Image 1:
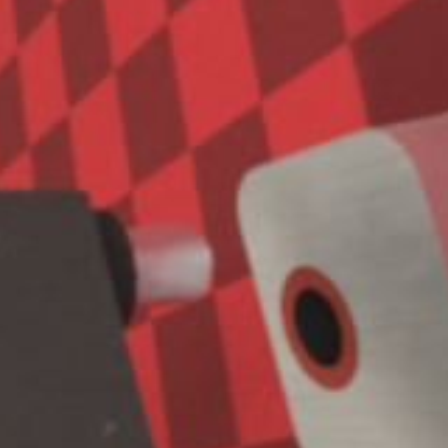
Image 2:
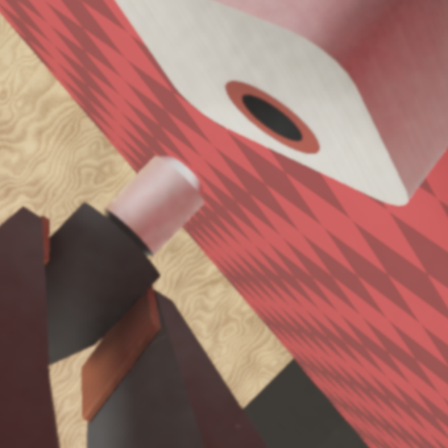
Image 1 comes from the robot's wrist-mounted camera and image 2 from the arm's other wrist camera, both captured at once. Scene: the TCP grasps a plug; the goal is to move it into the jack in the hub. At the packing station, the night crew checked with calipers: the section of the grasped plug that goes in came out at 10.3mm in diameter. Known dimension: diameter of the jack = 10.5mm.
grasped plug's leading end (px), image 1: [197, 262]
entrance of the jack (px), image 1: [317, 327]
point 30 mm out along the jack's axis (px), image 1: [115, 380]
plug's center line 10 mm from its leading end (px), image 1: [132, 268]
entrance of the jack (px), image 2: [272, 117]
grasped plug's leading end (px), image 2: [185, 173]
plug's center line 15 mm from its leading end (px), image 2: [117, 244]
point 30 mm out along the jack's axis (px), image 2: [144, 286]
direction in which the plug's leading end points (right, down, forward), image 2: [0.69, -0.72, 0.05]
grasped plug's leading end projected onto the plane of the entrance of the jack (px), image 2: [229, 116]
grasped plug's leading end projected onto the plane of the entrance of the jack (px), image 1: [266, 246]

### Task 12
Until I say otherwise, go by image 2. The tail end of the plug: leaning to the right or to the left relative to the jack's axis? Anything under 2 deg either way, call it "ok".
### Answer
left

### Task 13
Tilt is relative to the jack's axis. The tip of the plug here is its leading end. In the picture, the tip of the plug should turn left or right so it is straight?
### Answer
left

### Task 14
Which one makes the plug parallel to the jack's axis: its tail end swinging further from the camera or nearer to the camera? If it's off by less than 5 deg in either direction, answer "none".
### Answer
none

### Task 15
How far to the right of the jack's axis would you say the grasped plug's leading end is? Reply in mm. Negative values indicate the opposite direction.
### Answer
-5.1

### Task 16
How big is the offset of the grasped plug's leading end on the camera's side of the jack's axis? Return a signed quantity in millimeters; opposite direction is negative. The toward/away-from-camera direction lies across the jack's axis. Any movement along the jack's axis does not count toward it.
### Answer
-12.4
